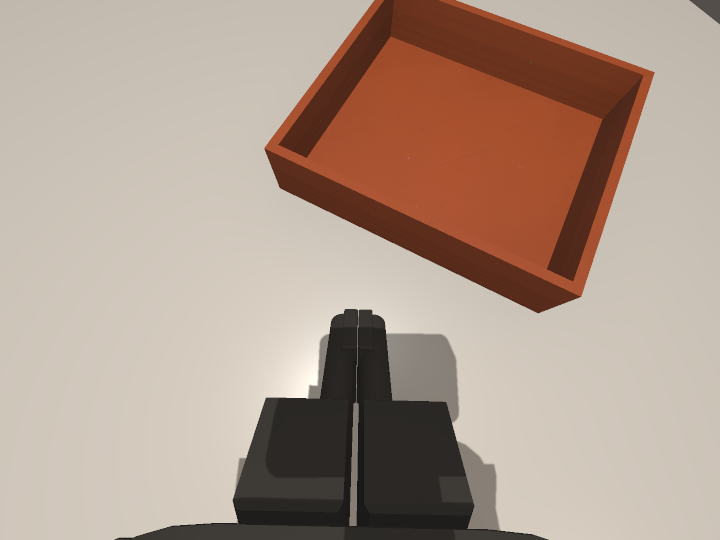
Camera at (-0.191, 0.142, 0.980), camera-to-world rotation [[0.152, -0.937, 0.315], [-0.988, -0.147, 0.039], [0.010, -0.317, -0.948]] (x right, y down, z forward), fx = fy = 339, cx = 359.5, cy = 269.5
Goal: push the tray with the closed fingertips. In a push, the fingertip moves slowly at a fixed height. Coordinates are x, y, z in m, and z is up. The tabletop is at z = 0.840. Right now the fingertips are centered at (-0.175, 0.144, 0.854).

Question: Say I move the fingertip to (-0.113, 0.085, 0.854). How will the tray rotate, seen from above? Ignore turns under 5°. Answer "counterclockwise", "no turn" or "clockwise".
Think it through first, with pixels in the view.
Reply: The push goes from (357, 336) to (519, 210).
In the view, it goes mostly right.
The center of mass is at (456, 140). Projected to the push's height, it's at (459, 132).
The push's line passes below the center of mass.
Pushing right, below the center of mass, turns it counterclockwise.
Answer: counterclockwise
